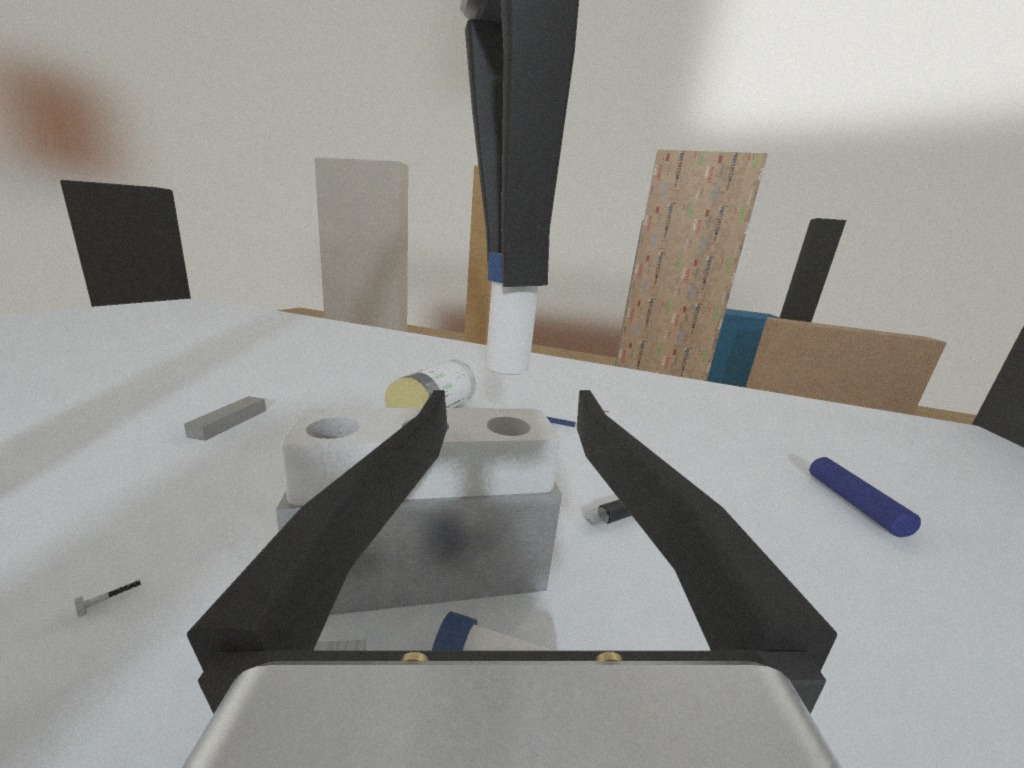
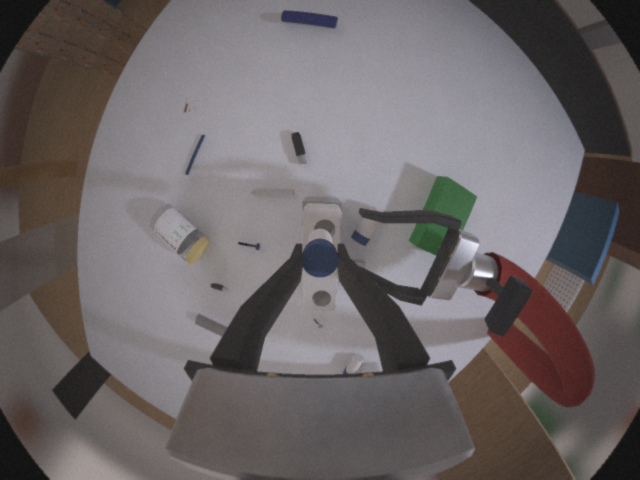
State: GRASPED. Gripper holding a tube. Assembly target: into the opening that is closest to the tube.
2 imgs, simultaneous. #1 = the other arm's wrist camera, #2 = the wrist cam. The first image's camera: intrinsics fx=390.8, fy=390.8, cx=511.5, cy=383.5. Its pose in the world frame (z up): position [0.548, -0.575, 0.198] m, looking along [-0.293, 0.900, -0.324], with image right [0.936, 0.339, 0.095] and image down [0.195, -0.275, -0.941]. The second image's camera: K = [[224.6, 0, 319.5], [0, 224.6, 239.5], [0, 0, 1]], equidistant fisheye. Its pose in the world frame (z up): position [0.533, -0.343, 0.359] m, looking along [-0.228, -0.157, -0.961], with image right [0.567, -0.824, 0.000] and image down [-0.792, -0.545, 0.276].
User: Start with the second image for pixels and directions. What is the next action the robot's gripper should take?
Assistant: Shift the tube 5.6 mm right and 2.6 mm toward the top of the picture. Then push it straight in.
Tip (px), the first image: [507, 368]
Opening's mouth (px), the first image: [508, 425]
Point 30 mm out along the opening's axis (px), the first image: [513, 375]
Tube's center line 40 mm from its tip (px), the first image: [514, 295]
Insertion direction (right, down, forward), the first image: [-0.09, 0.94, 0.32]
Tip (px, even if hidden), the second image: [320, 239]
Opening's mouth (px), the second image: [324, 230]
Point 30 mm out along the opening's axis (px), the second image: [325, 236]
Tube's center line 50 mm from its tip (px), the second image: [320, 256]
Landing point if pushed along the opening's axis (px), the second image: [320, 232]
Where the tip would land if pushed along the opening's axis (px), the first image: [502, 421]
